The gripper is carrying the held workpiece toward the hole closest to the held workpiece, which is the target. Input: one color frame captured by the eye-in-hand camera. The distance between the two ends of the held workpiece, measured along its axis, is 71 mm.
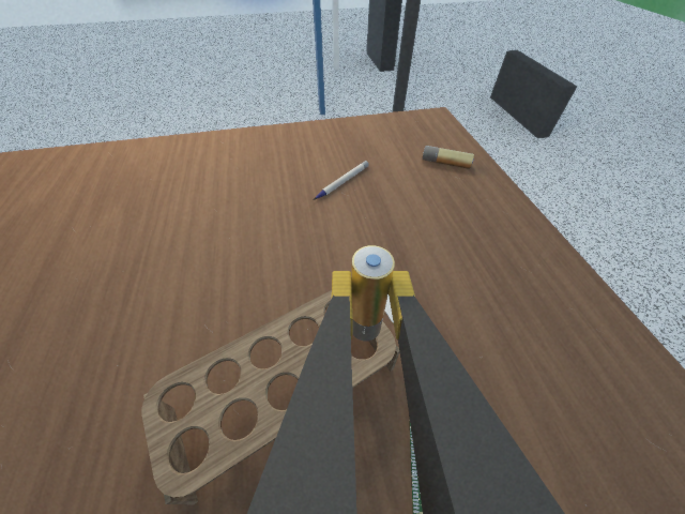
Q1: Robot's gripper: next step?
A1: Move the held workpiece 2.5 mm farther from the camera. Then guide it straight in.

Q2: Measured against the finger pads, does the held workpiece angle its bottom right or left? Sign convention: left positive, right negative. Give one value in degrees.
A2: 0

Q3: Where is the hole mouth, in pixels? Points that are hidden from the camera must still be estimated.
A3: (361, 343)

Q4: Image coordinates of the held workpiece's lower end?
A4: (365, 326)

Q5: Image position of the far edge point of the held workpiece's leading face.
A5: (366, 312)

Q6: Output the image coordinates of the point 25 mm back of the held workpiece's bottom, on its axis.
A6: (367, 307)

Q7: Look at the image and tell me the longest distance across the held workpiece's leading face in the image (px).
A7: 32

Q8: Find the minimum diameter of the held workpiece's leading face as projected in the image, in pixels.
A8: 28

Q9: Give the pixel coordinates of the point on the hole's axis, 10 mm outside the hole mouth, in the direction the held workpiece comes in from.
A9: (362, 337)

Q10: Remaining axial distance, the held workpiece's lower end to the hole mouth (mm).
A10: 33.6 mm

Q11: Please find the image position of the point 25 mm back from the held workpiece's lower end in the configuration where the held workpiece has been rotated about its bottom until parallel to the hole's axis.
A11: (367, 307)

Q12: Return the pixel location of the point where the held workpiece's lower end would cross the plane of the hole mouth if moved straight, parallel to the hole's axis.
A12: (362, 346)
